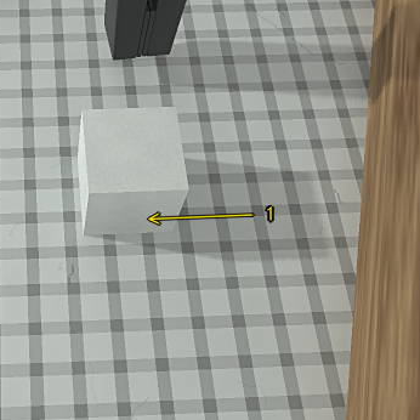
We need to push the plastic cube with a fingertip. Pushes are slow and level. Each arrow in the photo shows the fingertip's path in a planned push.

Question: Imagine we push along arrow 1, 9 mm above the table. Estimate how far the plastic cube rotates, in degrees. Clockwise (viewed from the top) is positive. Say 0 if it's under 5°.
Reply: 34

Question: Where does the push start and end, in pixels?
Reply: From [252, 214] to [149, 219]
